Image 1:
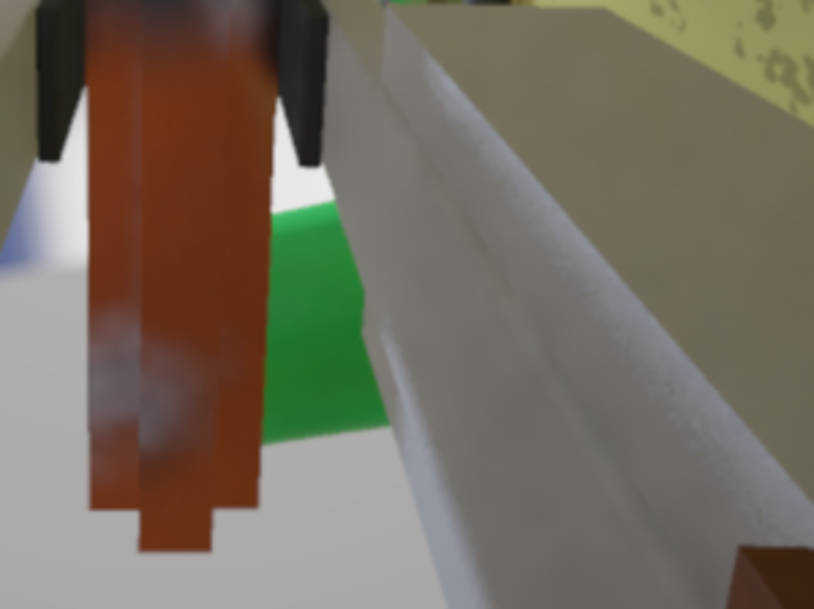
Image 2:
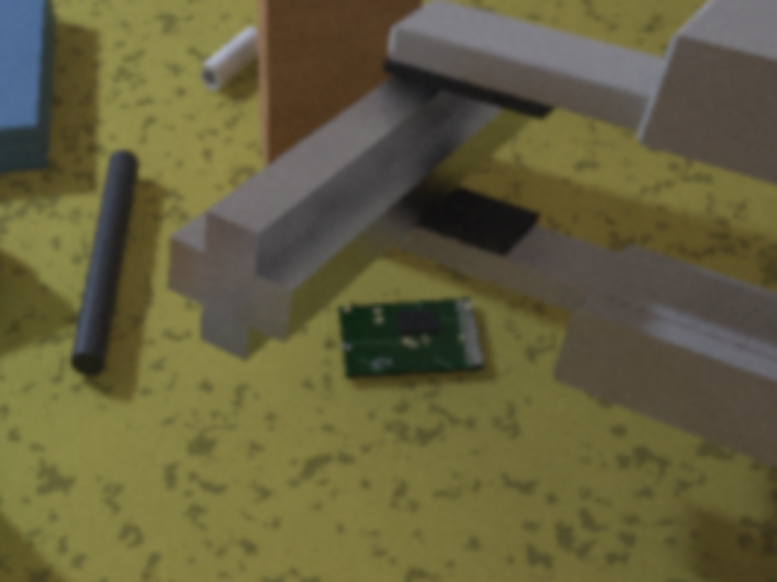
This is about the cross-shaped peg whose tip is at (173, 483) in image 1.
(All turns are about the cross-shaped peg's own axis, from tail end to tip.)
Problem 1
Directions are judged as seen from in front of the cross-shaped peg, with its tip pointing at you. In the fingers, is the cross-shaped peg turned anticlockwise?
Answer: No

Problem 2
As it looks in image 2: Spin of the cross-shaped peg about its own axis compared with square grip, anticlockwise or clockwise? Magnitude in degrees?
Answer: Clockwise, 2°

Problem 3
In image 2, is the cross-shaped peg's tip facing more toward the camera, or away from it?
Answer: Toward

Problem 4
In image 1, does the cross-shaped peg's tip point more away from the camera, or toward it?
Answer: Away
